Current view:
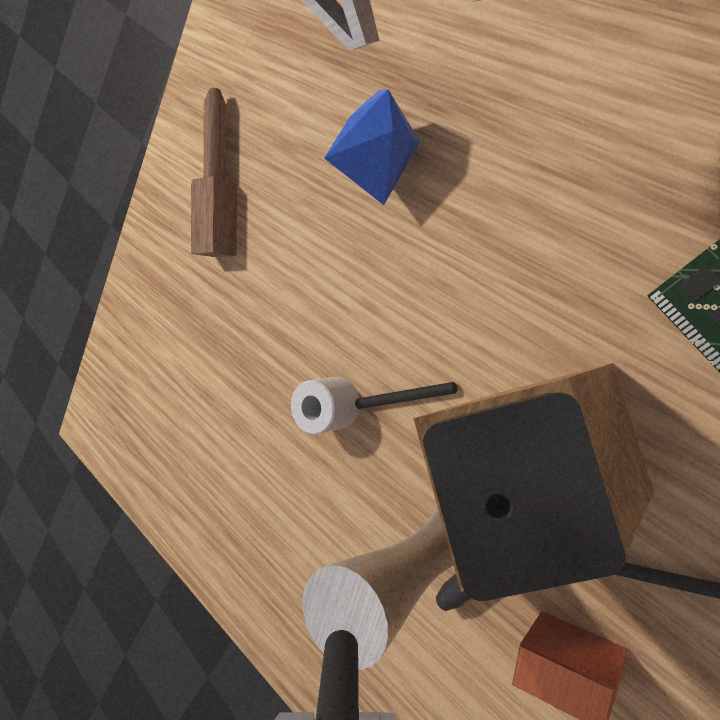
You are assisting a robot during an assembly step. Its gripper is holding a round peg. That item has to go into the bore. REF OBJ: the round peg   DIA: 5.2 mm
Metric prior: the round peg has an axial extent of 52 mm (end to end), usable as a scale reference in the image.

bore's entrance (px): (498, 507)
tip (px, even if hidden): (341, 645)
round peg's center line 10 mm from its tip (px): (339, 676)
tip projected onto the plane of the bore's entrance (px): (389, 550)

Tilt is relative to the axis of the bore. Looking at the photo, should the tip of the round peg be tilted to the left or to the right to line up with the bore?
To the right.

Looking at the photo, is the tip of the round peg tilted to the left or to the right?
To the left.

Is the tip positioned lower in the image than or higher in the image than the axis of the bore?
lower

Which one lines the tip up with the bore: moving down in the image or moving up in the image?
up

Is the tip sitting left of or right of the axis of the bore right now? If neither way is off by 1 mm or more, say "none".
left

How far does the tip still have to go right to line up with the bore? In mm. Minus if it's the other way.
27.1
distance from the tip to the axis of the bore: 29.5 mm
